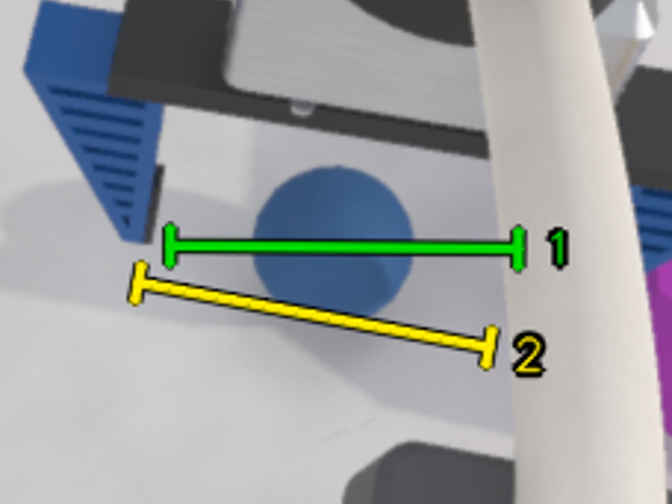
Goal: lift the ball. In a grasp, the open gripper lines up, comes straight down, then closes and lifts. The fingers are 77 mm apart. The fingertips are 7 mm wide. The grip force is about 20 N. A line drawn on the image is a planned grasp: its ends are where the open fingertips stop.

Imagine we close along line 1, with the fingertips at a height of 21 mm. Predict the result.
It's held firmly, and lifts cleanly.
